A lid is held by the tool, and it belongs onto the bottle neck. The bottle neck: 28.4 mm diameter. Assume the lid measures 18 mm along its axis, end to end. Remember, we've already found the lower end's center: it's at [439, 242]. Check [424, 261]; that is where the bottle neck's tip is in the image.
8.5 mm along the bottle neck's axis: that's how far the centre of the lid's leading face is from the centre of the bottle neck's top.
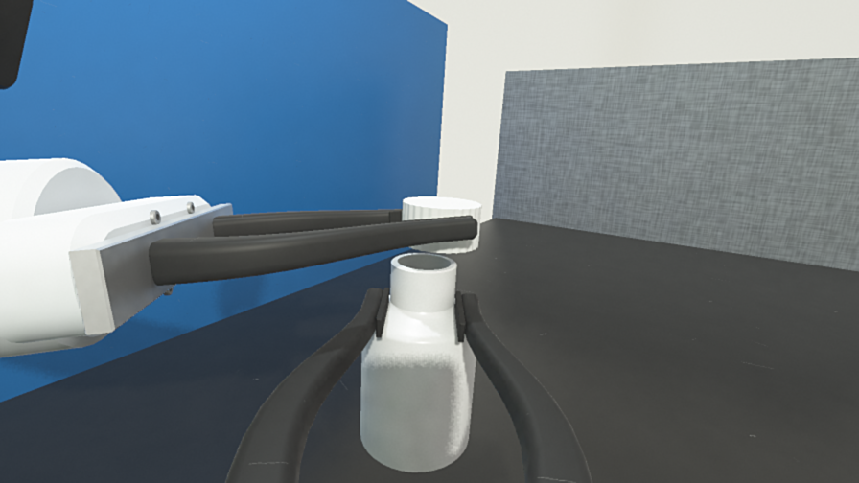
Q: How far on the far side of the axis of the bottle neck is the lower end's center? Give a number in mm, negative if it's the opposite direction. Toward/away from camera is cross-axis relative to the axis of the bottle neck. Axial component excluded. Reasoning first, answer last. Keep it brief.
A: Lower end at [439, 242], bottle neck at [424, 261]
Gap along the axis ≈ 8.5 mm
Pushed straight on, it lands at [438, 261]
Its miss has a component of 0.9 px away from the camera
Scale that way ≈ 0.67 px/mm
Offset = 0.9 / 0.67 = 1.3 mm
Answer: +1.3

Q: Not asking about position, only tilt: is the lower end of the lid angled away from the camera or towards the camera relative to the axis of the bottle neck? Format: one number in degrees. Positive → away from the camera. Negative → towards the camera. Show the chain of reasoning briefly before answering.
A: If it were straight, the lid would be seen about 76° from end-on
It's seen about 76° from end-on
Its tail end leans 76 - 76 = 0°
Answer: 0

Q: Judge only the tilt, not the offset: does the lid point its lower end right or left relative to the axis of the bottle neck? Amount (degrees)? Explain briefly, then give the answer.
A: Lower end at [439, 242]
10 mm back along its center line: [441, 220]
If it were straight, that would be at [441, 220]
The difference has a component of 0.0 px right
At about 2.36 px/mm, that's 0.0 / 2.36 = 0.0 mm
Its tail end leans asin(0.0 / 10) = 0° that way
Answer: 0 deg
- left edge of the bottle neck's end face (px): [392, 259]
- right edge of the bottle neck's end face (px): [455, 263]
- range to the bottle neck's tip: 17.2 cm
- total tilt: 0 deg
